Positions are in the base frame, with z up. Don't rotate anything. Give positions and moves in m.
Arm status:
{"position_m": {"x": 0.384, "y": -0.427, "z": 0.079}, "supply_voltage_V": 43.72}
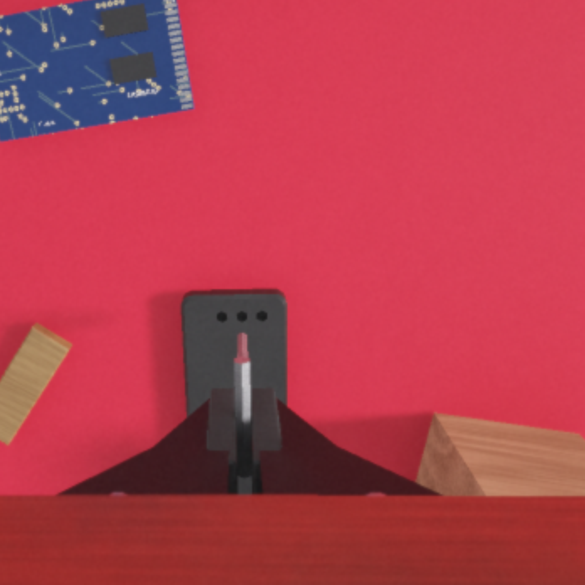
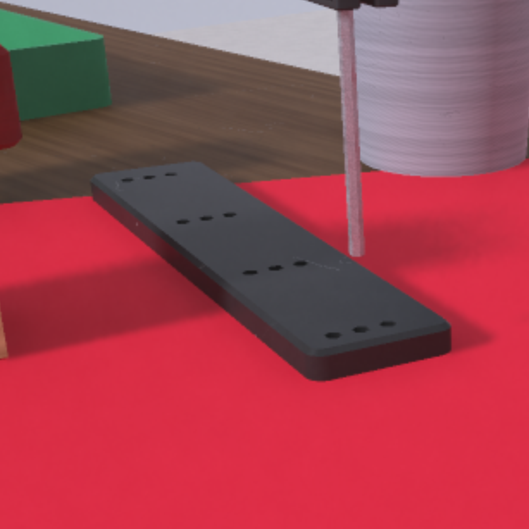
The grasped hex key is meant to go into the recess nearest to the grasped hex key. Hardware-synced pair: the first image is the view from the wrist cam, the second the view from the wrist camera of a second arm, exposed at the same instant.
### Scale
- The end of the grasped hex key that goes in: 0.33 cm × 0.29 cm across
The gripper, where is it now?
{"x": 0.384, "y": -0.427, "z": 0.079}

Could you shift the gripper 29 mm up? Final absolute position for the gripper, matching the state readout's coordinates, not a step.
{"x": 0.384, "y": -0.427, "z": 0.108}

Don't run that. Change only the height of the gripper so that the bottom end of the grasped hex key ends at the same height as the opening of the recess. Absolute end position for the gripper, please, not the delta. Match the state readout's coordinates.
{"x": 0.384, "y": -0.427, "z": 0.062}
